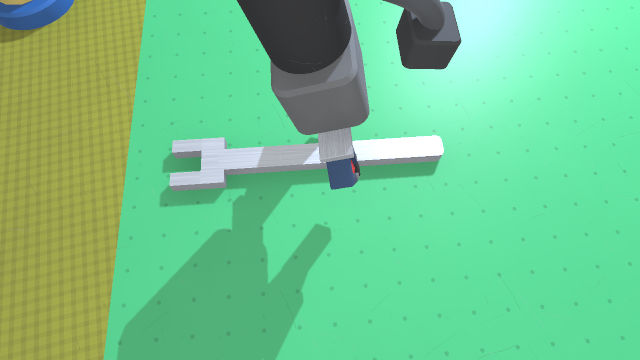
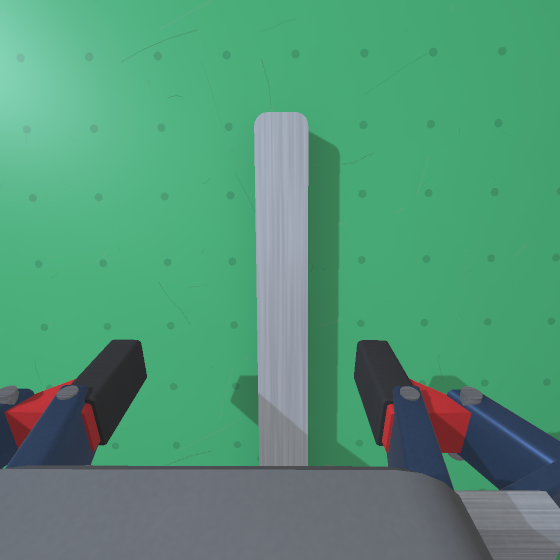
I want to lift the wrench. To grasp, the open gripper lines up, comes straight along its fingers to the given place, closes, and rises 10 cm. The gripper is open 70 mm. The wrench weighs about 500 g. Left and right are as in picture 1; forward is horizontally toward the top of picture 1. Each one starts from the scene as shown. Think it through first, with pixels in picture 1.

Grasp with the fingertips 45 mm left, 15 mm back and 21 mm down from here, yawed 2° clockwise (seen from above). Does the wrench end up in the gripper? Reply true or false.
Open fingertips: (293, 122) and (293, 193)
Their height above the table: 10 mm
Way in: clear.
The fingers overlap it by 4 mm from their tips.
Width at the pads: 19 mm
Once gripped, the pads press on it about 5° from head-on.
Weight: about 500 g
Center of mass: (296, 157)
The pads can hold that.
Answer: true

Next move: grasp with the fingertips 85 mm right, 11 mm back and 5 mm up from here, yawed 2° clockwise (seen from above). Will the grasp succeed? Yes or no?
Open fingertips: (443, 102) and (456, 176)
Their height above the table: 36 mm
Way in: clear.
Between the pads: nothing. They close 24 mm short of it.
Answer: No

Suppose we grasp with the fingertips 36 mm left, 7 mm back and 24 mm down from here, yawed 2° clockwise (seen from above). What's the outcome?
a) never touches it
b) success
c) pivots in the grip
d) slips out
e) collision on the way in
Open fingertips: (303, 115) and (305, 185)
Their height above the table: 7 mm
Way in: clear.
The fingers overlap it by 7 mm from their tips.
Width at the pads: 20 mm
Once gripped, the pads press on it head-on.
Weight: about 500 g
Center of mass: (296, 157)
The pads can hold that.
Answer: b
